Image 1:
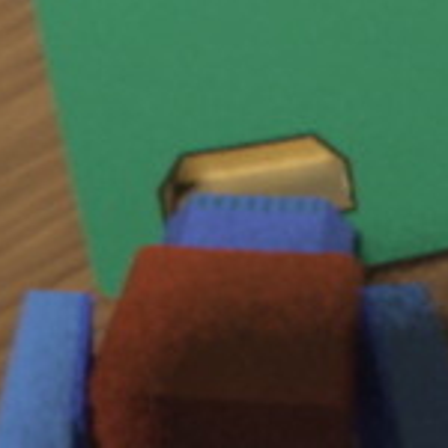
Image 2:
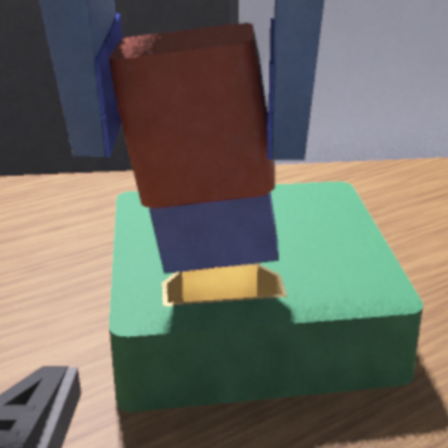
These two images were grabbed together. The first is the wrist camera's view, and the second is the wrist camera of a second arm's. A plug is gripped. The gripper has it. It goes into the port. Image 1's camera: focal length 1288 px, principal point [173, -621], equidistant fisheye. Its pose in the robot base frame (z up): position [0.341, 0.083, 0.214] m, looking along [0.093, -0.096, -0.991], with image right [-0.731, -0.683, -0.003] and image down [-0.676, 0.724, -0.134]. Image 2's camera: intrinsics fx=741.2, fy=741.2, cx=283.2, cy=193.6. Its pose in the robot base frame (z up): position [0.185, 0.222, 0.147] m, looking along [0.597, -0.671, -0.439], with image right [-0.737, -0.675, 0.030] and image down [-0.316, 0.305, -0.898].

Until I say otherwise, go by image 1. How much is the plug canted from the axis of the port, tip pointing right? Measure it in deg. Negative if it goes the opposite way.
8.8

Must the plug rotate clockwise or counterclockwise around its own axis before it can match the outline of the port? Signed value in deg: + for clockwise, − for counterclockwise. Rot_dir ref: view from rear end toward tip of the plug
-9.0

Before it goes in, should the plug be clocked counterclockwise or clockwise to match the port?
counterclockwise

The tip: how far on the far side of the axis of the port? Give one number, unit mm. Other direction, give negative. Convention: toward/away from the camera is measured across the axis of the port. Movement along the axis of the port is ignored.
2

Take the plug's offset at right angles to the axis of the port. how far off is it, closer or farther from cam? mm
farther, 2 mm
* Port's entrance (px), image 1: [255, 186]
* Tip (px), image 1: [260, 232]
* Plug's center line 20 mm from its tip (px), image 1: [242, 322]
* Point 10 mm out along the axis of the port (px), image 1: [259, 223]
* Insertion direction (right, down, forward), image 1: [0.00, 0.13, 0.99]
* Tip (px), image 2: [222, 253]
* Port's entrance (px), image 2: [222, 283]
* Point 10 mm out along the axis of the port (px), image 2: [222, 240]
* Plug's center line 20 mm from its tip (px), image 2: [205, 160]
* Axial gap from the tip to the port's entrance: 8 mm
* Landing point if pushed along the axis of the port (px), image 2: [223, 289]
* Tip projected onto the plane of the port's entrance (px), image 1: [256, 200]
